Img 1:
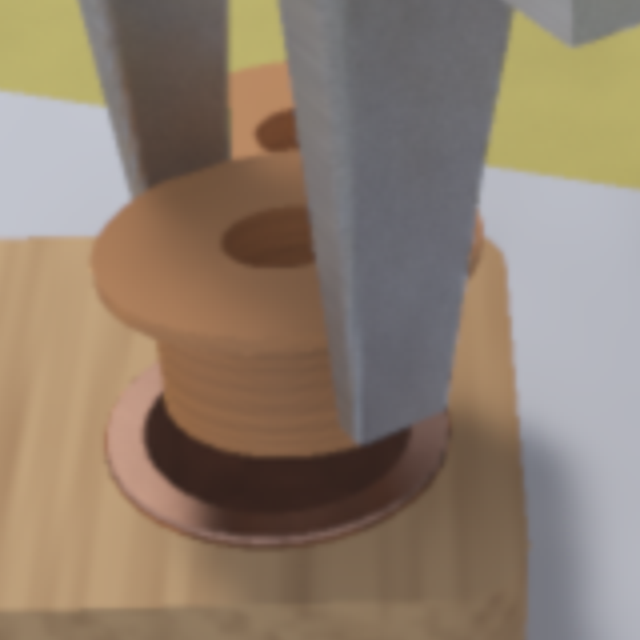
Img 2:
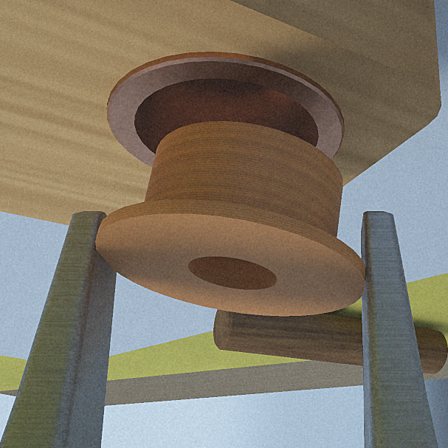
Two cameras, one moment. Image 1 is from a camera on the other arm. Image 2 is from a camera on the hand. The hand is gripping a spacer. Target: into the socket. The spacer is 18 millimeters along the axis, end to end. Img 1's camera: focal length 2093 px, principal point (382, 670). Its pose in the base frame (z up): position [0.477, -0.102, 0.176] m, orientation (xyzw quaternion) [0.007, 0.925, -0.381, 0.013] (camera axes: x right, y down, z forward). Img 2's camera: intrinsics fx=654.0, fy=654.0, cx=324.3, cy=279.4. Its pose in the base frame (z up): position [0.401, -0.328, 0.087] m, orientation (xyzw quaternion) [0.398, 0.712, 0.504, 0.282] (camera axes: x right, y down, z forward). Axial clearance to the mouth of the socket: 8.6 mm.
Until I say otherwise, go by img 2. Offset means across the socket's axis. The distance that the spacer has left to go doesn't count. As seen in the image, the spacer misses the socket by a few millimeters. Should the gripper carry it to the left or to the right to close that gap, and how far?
To the left, 4.0 mm

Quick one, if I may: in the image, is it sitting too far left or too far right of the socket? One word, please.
right

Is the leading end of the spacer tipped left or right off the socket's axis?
Right

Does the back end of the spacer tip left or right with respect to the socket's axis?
Left

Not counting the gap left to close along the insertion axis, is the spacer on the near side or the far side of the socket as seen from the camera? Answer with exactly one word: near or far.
near

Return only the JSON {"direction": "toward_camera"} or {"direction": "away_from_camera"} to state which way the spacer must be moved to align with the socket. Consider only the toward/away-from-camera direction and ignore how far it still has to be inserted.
{"direction": "away_from_camera"}

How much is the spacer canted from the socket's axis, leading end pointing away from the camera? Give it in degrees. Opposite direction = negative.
0

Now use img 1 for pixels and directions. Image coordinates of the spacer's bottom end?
(302, 379)

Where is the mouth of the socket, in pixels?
(277, 425)

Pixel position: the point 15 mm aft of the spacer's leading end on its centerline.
(288, 258)

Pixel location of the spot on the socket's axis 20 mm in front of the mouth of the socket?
(265, 279)

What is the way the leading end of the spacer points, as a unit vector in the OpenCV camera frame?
[0.08, 0.77, 0.63]

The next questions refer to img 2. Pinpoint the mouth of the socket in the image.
(228, 134)

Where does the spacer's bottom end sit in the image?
(250, 175)

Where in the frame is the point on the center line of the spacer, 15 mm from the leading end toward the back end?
(235, 259)

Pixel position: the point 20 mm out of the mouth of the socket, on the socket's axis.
(221, 242)

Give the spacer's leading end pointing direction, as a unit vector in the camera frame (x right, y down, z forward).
[0.12, -0.93, 0.35]

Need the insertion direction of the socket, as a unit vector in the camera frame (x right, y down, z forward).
[0.00, -0.94, 0.33]

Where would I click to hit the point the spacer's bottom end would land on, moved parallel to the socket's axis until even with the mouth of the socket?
(252, 130)

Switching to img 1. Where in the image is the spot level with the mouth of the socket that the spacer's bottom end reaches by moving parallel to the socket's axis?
(307, 440)
